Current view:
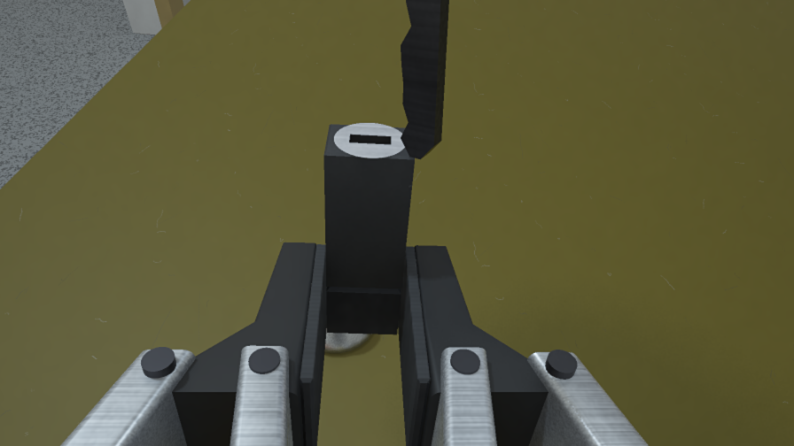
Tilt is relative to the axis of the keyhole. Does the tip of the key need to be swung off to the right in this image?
No.

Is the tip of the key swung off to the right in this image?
Yes.

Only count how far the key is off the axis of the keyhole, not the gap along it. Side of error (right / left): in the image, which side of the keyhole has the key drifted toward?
Right

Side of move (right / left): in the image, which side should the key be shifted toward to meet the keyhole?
Left

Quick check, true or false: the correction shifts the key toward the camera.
False

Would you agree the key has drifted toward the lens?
Yes

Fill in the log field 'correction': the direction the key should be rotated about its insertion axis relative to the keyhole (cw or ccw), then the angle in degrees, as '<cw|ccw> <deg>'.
ccw 33

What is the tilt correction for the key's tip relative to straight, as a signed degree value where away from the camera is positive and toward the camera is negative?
+6°
